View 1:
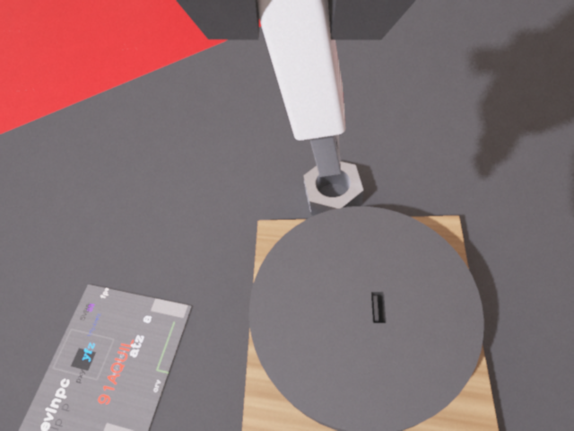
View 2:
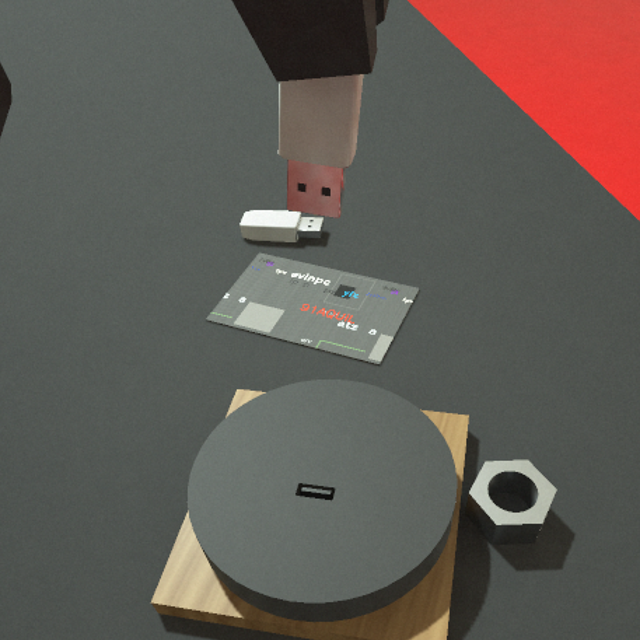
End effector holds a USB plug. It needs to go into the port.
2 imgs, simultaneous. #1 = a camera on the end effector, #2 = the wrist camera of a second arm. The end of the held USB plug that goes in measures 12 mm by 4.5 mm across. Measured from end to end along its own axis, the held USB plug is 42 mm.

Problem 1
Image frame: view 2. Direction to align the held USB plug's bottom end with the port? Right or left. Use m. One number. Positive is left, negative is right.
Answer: 0.0091

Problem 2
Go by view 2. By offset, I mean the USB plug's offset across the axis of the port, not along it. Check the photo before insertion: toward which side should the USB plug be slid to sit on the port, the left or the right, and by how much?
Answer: The left, 9.1 mm
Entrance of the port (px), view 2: [315, 491]

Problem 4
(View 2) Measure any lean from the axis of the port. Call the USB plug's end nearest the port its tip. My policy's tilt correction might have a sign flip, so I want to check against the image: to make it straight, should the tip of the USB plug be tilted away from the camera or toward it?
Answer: The tip should be tilted away from the camera.

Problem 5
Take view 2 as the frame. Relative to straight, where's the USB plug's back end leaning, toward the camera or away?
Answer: It's leaning away from the camera.
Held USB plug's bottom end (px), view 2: [314, 210]
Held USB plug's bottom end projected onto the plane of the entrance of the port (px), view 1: [335, 296]
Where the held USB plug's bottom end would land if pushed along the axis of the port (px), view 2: [338, 453]

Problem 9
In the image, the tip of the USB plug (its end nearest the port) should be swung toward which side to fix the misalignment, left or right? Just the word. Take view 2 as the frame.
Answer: right

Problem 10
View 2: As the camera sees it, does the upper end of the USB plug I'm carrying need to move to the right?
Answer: No
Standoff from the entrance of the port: 0.0904 m
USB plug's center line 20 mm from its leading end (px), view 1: [312, 76]
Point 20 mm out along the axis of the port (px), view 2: [309, 454]
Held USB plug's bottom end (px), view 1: [329, 155]
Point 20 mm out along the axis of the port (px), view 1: [382, 288]
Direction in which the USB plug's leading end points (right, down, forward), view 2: [-0.10, 0.68, 0.72]
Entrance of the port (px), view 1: [378, 307]

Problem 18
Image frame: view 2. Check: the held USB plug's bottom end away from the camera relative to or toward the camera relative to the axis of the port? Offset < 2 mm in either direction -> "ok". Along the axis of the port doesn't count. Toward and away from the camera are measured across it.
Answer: Away

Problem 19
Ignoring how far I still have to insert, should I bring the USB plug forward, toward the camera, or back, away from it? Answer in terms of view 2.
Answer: I should bring it forward.

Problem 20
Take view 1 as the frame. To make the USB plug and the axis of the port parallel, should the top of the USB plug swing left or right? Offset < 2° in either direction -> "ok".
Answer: Right

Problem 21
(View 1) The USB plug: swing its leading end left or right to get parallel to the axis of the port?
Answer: Left

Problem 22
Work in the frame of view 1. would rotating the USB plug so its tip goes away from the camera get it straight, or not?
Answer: yes

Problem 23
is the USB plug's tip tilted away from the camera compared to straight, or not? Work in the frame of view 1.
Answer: no
